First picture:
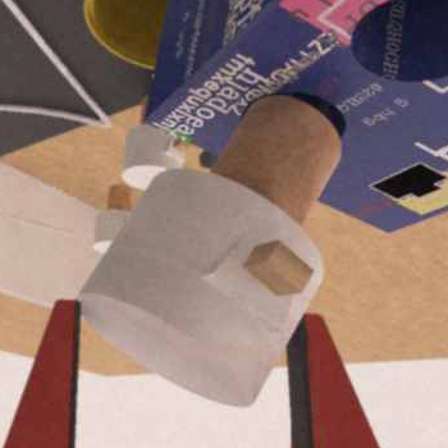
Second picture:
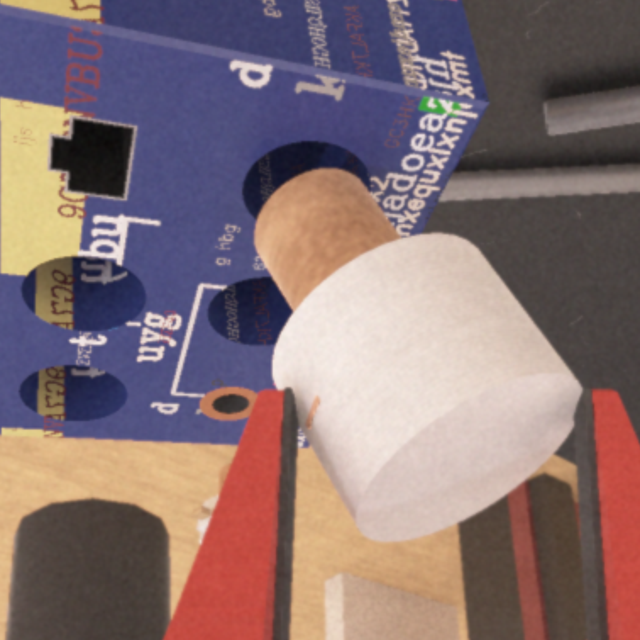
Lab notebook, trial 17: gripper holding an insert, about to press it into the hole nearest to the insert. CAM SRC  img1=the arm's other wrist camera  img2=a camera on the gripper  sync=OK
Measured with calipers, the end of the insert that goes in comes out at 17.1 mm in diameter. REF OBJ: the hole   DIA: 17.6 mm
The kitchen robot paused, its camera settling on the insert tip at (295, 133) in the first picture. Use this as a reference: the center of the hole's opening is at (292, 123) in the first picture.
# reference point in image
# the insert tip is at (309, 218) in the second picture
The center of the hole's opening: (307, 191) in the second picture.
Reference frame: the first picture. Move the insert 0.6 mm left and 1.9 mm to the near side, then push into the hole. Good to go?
No. That move goes the wrong way. Tilt the insert's tail end 19.7° right and 4.3° to the far side, pivoting on its tip. Move the insert 0.6 mm left and 1.9 mm to the far side. Then push it straight in.
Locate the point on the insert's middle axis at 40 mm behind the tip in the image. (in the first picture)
(174, 334)
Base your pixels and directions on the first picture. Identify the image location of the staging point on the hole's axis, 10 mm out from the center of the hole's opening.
(284, 177)
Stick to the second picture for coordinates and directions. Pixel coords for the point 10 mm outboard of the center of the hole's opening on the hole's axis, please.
(315, 248)
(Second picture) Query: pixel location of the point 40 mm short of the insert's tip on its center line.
(457, 441)
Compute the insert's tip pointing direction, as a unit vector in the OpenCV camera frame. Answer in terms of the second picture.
[-0.48, -0.78, 0.41]
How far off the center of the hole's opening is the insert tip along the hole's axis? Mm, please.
2.9 mm
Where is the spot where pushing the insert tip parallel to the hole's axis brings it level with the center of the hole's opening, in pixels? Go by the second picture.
(307, 202)
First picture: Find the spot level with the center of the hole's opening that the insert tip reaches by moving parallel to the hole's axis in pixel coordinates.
(297, 117)
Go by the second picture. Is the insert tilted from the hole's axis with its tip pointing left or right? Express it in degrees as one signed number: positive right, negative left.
-20.1
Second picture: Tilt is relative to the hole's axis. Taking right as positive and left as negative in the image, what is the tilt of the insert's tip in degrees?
-20.1°
